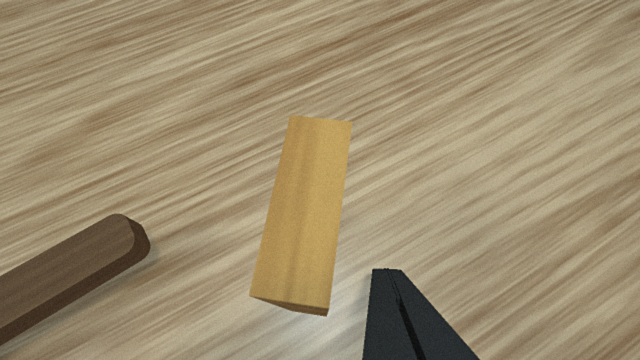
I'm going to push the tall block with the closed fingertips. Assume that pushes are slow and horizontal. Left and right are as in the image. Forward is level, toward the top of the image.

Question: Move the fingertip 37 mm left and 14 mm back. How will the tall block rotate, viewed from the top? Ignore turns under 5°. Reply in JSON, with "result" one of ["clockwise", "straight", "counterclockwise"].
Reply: {"result": "clockwise"}

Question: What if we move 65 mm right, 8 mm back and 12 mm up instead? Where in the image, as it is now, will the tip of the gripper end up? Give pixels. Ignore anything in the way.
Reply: [537, 288]

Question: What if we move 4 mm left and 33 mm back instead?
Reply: [382, 348]

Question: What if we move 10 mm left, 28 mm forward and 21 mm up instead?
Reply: [367, 205]
